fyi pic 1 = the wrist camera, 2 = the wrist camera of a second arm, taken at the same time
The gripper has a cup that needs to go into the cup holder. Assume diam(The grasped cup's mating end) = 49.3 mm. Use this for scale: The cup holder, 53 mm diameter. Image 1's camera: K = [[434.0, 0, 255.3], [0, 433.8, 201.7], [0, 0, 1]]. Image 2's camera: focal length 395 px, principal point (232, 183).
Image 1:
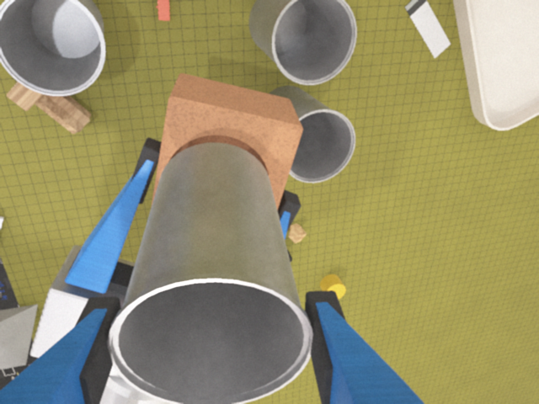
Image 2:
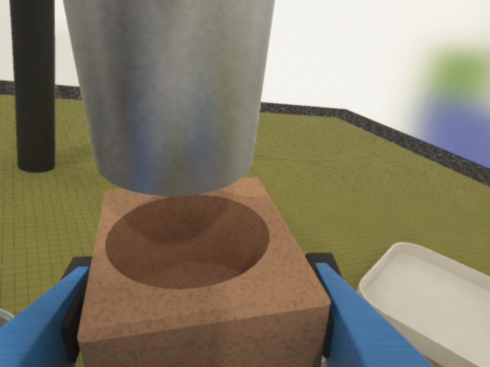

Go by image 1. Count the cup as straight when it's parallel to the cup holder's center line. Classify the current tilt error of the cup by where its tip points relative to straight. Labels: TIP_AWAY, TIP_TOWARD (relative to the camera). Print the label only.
TIP_TOWARD
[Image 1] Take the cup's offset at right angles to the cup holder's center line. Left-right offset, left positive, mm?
1 mm
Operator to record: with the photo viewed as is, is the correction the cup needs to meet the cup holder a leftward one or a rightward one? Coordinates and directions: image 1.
Rightward
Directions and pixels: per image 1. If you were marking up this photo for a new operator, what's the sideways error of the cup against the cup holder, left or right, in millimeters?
Left, 1 mm
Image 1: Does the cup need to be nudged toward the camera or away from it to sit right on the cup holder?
Away from it
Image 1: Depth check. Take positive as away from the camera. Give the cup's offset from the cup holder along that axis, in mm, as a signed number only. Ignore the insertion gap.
-9
